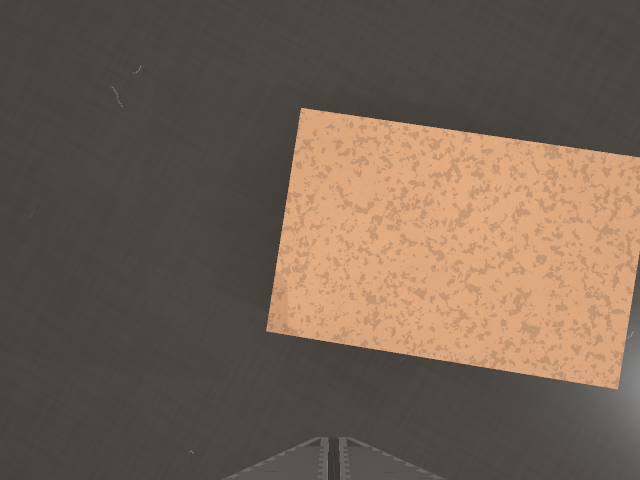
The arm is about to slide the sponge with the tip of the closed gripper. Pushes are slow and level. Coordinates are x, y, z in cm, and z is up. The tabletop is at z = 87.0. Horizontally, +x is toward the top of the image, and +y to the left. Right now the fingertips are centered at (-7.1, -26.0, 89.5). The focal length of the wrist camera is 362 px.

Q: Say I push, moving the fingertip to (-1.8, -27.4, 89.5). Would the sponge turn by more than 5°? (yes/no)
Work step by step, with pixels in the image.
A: The push goes from (333, 446) to (379, 283).
In the image, it goes mostly up.
The center of mass is at (442, 246). Projected to the push's height, it's at (451, 246).
The push's line passes left of the center of mass.
Pushing up, left of the center of mass, turns it clockwise.
Answer: yes
